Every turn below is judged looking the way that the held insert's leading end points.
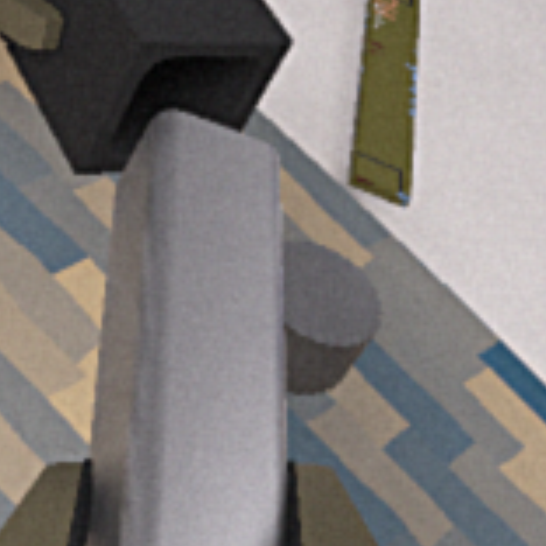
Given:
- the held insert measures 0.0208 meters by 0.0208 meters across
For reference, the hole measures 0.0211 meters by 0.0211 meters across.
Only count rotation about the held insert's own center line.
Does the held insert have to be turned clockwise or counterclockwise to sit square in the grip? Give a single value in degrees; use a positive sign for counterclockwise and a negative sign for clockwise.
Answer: 25
